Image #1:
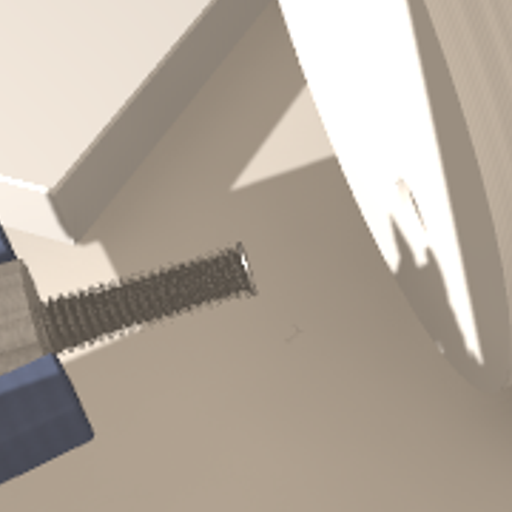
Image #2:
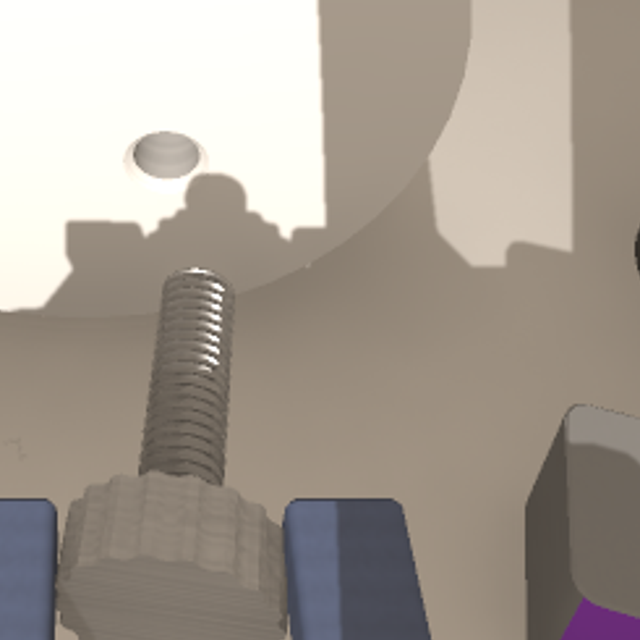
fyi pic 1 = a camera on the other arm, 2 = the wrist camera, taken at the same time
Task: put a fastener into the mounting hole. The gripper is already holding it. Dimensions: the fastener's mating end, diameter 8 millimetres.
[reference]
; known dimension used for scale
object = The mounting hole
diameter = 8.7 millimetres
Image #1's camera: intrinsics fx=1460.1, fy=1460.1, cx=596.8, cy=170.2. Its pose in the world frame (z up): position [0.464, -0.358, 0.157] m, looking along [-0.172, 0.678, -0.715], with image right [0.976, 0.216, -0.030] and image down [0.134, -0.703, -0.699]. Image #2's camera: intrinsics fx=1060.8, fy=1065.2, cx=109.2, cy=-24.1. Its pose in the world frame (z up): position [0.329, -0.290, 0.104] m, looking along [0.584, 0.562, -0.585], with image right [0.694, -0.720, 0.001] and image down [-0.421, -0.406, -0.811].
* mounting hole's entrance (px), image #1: (413, 213)
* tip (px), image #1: (249, 268)
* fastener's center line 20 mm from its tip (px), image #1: (96, 313)
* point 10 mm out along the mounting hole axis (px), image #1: (347, 239)
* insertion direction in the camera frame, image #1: [0.88, -0.35, 0.31]
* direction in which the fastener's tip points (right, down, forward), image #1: [0.92, -0.28, 0.28]
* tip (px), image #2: (198, 290)
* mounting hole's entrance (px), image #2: (166, 162)
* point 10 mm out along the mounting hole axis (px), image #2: (164, 222)
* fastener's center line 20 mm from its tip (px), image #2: (182, 464)
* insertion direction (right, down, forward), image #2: [0.07, -0.58, 0.81]
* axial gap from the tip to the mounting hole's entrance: 24.4 mm
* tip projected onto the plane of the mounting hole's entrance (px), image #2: (198, 130)
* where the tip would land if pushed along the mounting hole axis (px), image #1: (418, 202)
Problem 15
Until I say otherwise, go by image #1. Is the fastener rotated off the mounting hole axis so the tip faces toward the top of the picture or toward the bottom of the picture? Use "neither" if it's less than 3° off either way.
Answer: down
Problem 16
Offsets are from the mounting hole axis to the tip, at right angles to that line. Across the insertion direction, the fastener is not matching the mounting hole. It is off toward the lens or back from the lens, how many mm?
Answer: Toward the lens, 7.0 mm.
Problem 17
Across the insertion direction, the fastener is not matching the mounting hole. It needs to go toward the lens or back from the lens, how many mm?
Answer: Back from the lens, 7.0 mm.
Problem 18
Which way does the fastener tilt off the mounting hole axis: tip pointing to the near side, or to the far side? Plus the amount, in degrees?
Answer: 2° to the near side
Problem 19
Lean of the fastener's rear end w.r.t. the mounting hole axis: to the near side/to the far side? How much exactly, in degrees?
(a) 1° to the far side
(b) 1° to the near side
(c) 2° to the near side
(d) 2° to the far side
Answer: d
